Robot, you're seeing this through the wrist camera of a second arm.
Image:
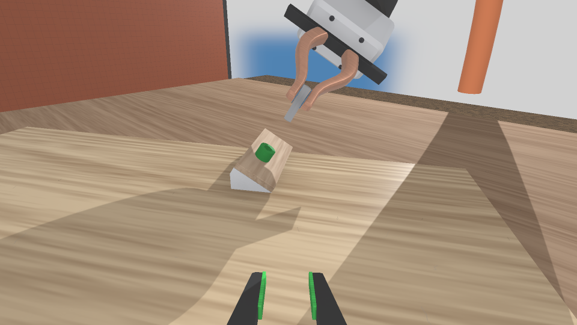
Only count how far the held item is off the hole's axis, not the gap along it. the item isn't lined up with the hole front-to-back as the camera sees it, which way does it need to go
forward, toward the camera

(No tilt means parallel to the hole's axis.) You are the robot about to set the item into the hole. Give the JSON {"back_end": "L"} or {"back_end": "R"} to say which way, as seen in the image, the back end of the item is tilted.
{"back_end": "L"}

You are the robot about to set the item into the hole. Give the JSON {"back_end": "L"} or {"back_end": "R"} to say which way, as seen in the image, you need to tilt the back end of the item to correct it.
{"back_end": "R"}

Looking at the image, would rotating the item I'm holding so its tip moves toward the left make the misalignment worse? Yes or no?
No
